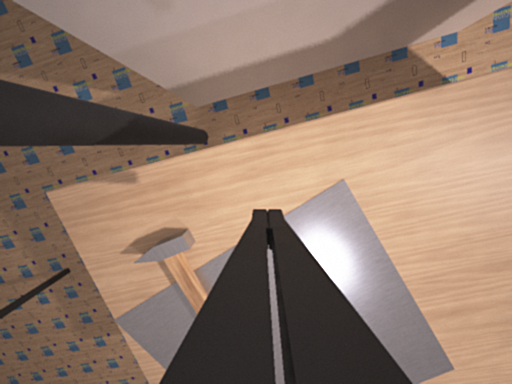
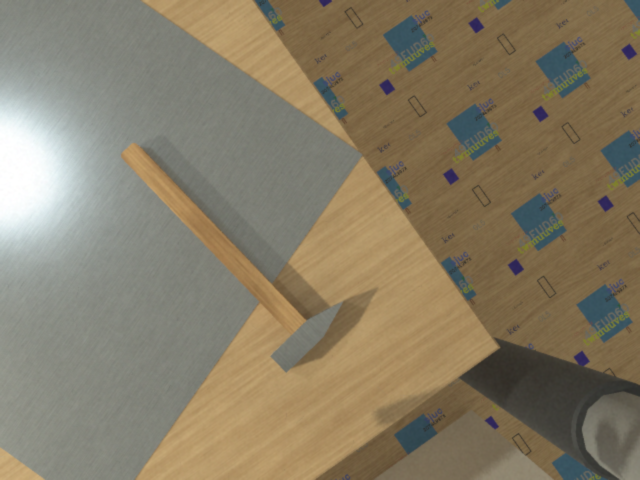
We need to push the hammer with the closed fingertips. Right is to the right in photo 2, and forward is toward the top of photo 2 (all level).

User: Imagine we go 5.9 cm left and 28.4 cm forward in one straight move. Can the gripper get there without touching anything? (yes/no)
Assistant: yes
